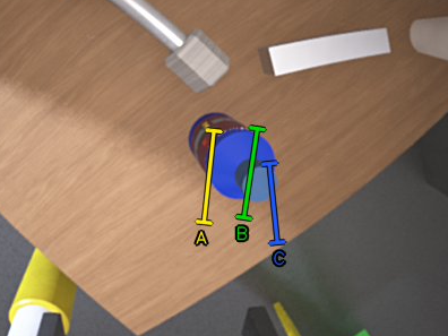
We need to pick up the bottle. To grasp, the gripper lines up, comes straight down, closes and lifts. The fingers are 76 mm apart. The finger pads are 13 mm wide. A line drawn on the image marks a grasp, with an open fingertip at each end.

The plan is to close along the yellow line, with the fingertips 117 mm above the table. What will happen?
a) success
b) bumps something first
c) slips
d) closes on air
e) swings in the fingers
d
